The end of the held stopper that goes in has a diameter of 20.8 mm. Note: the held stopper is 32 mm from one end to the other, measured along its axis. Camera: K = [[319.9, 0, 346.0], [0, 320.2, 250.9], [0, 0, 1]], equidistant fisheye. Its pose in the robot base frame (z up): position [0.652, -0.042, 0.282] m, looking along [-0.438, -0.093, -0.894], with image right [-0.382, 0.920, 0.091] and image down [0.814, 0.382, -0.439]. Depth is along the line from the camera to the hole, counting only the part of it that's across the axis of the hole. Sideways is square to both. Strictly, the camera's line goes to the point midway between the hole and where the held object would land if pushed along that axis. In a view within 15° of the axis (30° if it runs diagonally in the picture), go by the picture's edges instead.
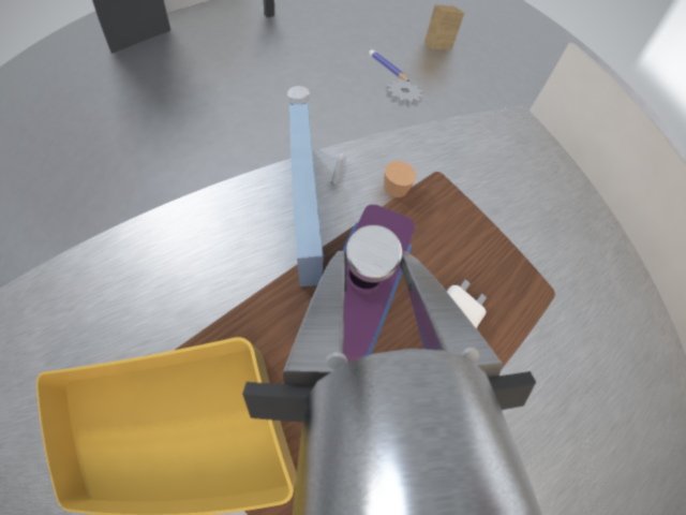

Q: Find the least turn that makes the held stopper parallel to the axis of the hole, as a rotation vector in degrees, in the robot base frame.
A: [-2, -9, 0]
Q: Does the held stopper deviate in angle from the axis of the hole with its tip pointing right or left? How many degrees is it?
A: Right, 2°
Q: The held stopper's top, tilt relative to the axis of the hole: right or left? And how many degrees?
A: Left, 2°
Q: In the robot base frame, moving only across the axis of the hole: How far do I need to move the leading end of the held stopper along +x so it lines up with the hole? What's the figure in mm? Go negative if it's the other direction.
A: 1.1
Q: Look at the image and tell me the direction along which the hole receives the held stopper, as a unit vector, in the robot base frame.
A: [0.00, 0.00, -1.00]
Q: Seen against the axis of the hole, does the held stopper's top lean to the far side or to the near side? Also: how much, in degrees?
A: Near side, 8°
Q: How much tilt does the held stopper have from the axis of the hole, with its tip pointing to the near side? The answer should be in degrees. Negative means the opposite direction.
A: -8
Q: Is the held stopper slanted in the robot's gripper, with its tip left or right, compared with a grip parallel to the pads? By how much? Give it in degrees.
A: 0°
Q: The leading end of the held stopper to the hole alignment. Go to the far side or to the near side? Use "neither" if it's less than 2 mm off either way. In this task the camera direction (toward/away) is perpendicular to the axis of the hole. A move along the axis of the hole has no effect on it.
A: neither
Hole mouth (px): [365, 273]
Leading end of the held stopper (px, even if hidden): [370, 267]
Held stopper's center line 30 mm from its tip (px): [374, 251]
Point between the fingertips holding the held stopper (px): [372, 254]
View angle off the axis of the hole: 24°
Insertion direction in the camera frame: [-0.09, 0.44, 0.89]
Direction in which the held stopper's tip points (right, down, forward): [0.00, 0.33, 0.95]
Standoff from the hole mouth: 8.8 mm
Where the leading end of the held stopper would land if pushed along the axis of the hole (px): [368, 272]
